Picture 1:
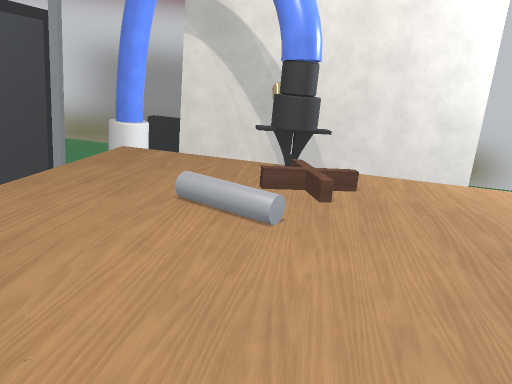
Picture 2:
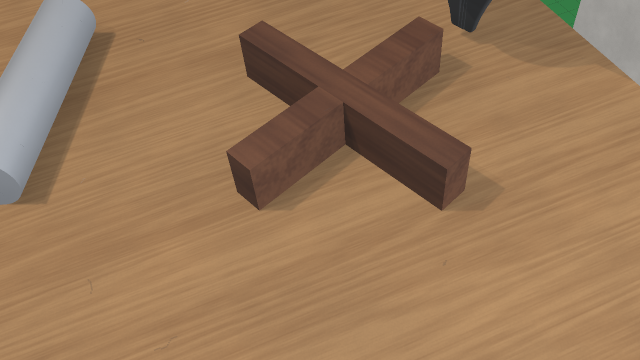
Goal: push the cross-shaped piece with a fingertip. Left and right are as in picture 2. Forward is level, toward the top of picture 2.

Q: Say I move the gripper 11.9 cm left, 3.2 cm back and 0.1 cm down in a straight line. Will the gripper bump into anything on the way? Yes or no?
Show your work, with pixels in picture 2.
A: Path of the gripper's tip: (463, 26) to (252, 76)
Height above the table: 0.9 cm to 0.8 cm
After 3.1 cm, a finger hits the cross-shaped piece at (418, 16).
Answer: Yes
